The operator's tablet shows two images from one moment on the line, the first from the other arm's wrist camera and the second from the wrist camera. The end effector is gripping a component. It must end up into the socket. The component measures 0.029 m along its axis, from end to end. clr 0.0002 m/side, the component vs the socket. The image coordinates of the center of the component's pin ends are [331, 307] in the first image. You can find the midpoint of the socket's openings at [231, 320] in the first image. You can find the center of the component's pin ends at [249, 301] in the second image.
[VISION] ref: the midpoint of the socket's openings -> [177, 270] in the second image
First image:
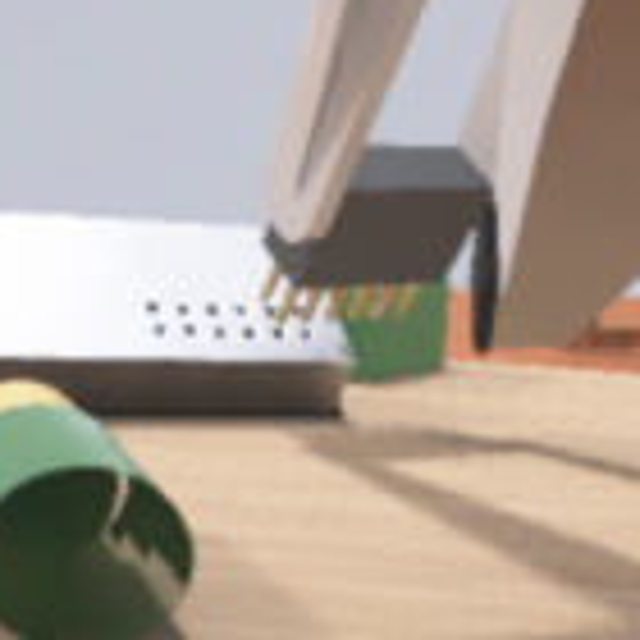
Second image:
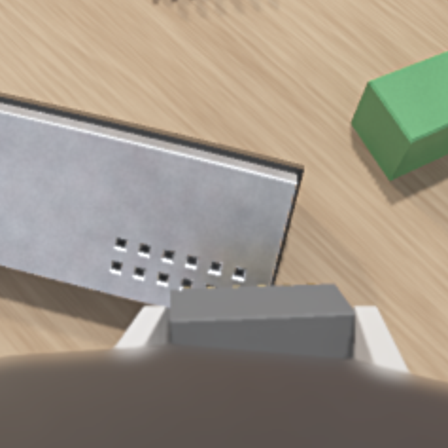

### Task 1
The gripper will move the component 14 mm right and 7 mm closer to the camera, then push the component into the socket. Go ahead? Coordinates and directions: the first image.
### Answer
No. That move goes the wrong way. Tilt the component's tail end 5° left and 6° closer to the camera, pivoting on its leading end. Turn it 14° clockwise, as seen from its tail end. Move the component 14 mm left and 7 mm closer to the camera. Then slide it straight in.
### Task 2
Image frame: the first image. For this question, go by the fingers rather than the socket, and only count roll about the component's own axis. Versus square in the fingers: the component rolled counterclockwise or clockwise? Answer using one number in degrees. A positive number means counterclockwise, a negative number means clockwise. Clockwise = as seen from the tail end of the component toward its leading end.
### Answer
0
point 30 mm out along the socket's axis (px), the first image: [282, 175]
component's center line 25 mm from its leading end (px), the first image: [394, 185]
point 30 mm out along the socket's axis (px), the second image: [155, 314]
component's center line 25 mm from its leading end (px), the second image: [261, 341]
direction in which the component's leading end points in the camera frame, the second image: [-0.13, -0.23, 0.96]
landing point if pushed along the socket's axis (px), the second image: [250, 294]
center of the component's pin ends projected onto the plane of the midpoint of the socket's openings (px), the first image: [323, 328]
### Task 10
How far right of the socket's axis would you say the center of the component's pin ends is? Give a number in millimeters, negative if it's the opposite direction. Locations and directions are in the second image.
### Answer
+16
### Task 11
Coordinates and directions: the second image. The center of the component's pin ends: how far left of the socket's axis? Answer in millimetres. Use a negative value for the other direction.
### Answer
-16
